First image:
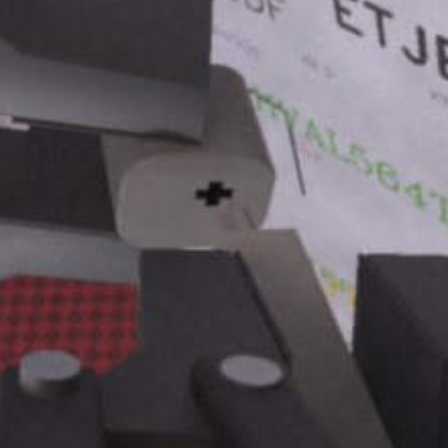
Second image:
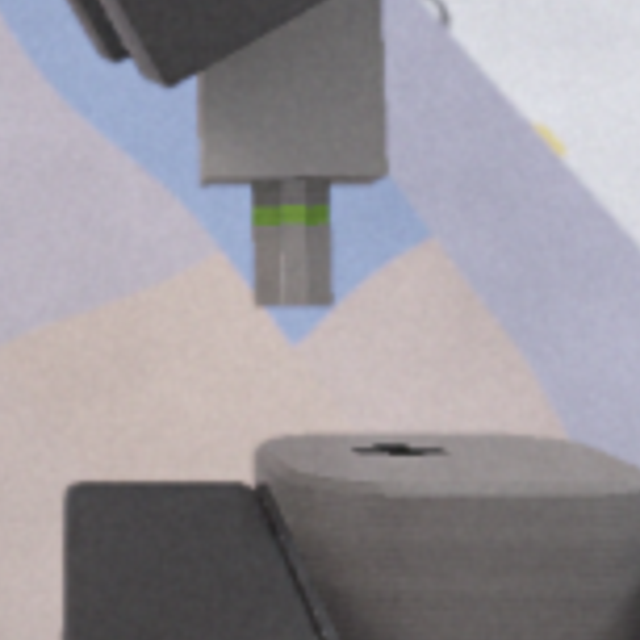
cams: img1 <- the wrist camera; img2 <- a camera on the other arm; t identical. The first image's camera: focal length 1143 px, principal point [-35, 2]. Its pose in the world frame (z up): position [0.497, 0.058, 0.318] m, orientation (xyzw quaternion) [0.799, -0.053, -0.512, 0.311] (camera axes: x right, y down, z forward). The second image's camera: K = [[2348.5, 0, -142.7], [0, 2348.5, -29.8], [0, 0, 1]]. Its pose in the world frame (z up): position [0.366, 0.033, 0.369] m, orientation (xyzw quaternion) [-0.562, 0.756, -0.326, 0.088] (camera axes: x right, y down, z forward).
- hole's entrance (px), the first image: [214, 193]
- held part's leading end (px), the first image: [229, 211]
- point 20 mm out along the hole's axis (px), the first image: [251, 332]
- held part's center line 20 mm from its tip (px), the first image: [287, 361]
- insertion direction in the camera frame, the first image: [-0.04, -0.64, 0.77]
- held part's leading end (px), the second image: [293, 307]
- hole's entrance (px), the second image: [399, 450]
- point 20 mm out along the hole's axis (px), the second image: [393, 63]
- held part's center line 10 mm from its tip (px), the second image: [287, 114]
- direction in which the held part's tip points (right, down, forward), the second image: [0.00, 0.99, -0.15]
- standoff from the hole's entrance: 7.4 mm
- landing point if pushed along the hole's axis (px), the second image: [295, 451]
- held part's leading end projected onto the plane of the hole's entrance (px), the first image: [216, 164]
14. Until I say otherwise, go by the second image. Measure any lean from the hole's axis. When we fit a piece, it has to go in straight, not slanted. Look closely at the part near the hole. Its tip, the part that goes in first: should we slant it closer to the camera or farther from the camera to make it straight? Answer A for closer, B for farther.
B
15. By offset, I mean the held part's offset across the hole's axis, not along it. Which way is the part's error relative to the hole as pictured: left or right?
Left
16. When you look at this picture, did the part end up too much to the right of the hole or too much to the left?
left
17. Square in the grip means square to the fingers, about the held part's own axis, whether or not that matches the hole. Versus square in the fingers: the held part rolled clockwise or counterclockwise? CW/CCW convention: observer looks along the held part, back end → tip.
clockwise
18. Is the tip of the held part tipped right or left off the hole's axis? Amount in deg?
right, 1 deg
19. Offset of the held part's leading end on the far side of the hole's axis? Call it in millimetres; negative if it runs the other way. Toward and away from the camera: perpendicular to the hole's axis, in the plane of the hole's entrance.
-1.5
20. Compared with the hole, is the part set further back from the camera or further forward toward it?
Further forward
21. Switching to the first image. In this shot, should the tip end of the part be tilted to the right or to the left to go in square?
It should be tilted to the right.
